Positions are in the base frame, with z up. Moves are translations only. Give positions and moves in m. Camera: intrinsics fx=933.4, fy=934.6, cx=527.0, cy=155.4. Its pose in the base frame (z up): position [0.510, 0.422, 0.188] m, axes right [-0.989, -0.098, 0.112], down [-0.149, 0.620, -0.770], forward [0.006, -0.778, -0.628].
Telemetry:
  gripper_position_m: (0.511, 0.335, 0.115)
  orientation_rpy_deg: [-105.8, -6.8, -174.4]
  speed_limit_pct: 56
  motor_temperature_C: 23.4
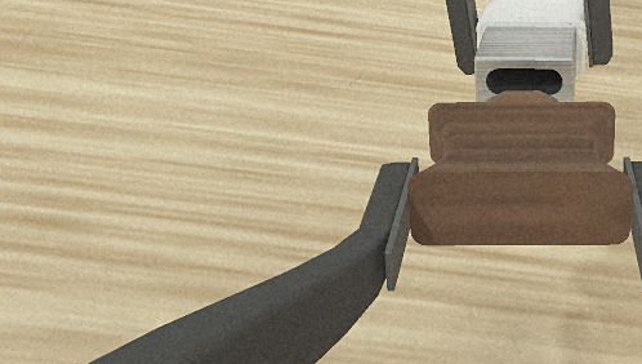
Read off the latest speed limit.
56%

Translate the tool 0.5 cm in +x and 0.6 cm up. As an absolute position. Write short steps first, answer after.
Now at (0.511, 0.335, 0.115)
Move by (0.005, 0.000, 0.006)
x: 0.511 + 0.005 = 0.516
y: 0.335 + 0.000 = 0.335
z: 0.115 + 0.006 = 0.121
Final answer: (0.516, 0.335, 0.121)
